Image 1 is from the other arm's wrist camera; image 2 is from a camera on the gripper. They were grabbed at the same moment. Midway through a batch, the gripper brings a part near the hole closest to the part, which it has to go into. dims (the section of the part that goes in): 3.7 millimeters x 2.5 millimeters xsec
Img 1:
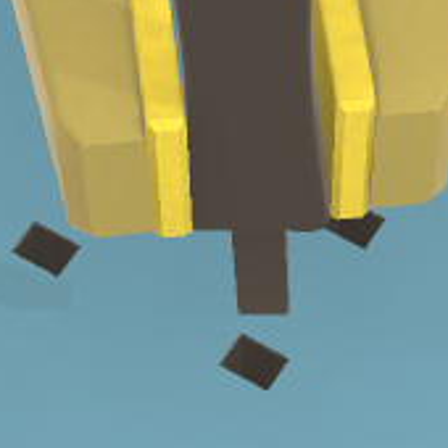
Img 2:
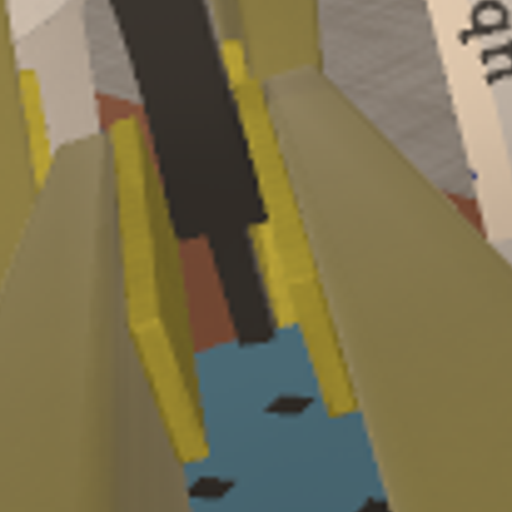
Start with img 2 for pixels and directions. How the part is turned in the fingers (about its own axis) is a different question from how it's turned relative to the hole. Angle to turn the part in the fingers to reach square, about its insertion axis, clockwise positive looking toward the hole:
-8.8°

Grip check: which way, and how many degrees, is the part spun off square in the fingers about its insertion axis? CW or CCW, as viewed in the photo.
CW 8.8°

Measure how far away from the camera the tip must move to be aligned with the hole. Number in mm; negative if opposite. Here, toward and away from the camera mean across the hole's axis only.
0.3

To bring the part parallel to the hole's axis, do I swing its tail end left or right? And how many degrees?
0.7° left

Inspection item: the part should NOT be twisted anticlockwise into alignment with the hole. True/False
True

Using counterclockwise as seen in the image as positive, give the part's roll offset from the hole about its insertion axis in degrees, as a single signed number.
30.2

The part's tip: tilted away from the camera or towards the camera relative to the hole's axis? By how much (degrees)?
1.1° away

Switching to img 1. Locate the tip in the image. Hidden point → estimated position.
(264, 300)

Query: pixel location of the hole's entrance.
(254, 361)

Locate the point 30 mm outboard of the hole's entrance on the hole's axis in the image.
(243, 131)

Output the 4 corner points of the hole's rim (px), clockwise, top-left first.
(241, 335), (286, 359), (266, 388), (221, 364)

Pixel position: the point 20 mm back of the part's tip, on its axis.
(253, 136)

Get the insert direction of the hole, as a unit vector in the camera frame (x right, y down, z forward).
[-0.01, 0.34, 0.94]

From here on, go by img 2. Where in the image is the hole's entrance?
(290, 405)

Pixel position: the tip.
(258, 337)

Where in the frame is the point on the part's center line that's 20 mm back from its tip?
(204, 154)

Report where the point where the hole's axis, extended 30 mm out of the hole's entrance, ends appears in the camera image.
(206, 133)

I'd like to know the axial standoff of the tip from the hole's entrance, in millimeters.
8.4

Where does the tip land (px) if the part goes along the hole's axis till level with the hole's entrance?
(280, 409)

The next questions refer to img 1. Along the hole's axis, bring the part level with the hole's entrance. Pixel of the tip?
(266, 356)
